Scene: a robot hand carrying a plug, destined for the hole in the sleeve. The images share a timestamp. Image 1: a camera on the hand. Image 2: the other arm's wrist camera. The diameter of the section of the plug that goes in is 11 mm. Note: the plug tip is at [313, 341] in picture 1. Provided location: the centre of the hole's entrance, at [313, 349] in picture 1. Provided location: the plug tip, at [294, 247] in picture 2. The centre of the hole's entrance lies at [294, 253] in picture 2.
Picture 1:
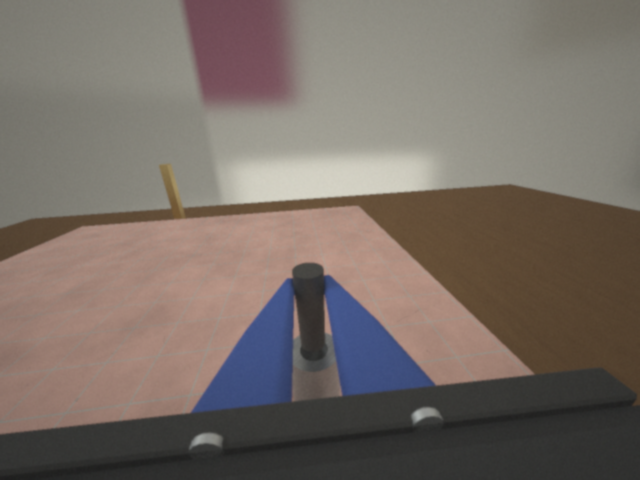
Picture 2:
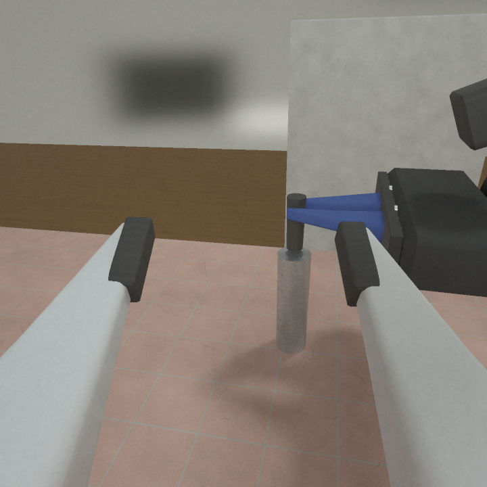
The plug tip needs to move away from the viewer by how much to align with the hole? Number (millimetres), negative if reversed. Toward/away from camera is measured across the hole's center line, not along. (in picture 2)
+0.1
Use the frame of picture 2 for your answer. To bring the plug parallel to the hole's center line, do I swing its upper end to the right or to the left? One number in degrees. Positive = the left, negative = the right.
0
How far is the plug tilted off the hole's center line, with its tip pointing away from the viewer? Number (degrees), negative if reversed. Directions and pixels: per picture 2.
0
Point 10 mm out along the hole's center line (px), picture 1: [312, 331]
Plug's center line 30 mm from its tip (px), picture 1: [308, 280]
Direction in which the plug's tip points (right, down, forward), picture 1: [0.04, 0.92, 0.39]
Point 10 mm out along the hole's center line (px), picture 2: [295, 239]
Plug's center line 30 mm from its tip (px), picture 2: [296, 203]
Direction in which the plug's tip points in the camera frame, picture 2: [0.02, 0.89, 0.45]
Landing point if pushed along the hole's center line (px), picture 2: [294, 253]
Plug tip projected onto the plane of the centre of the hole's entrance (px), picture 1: [313, 349]
